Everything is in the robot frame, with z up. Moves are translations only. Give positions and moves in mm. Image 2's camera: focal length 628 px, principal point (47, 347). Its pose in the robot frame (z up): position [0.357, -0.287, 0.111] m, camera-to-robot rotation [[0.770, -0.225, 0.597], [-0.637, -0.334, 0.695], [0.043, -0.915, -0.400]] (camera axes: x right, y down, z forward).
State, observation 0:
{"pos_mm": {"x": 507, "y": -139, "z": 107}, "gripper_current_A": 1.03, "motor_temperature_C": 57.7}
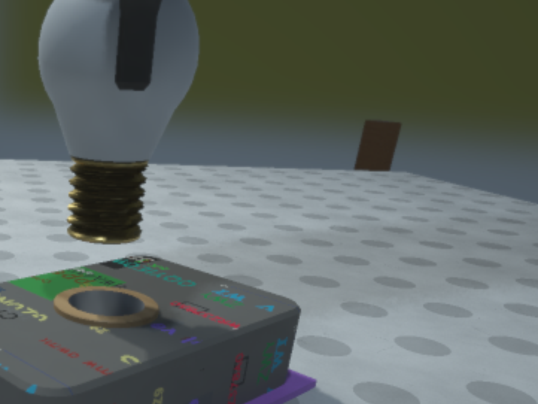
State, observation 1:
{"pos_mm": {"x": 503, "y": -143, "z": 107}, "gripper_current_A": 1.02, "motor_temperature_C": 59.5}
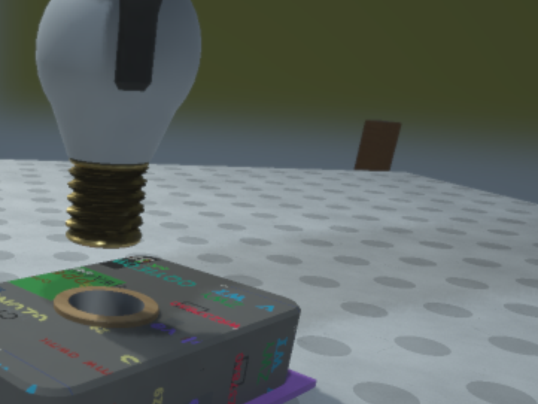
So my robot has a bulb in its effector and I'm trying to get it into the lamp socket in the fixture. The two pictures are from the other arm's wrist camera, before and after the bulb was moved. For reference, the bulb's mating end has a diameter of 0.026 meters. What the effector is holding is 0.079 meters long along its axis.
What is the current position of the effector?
{"x": 503, "y": -143, "z": 107}

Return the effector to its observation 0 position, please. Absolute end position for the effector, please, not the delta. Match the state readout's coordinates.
{"x": 507, "y": -139, "z": 107}
